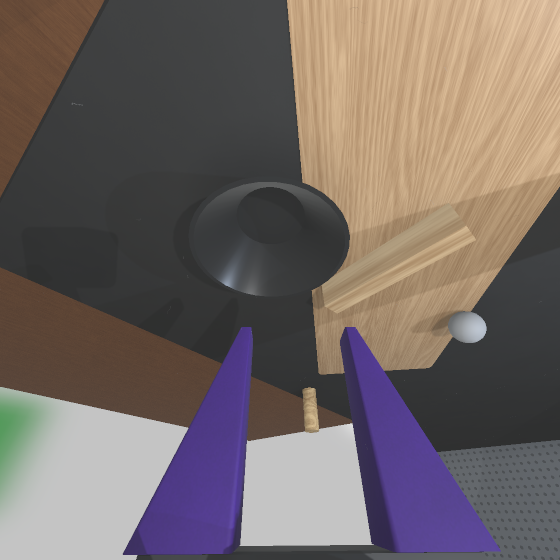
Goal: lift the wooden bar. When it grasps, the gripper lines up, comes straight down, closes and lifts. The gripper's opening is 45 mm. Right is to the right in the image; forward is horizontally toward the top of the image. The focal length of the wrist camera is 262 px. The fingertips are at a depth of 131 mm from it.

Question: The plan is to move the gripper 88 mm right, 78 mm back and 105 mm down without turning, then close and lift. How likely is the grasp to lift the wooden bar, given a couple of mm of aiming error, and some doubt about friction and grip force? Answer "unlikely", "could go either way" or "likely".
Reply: unlikely
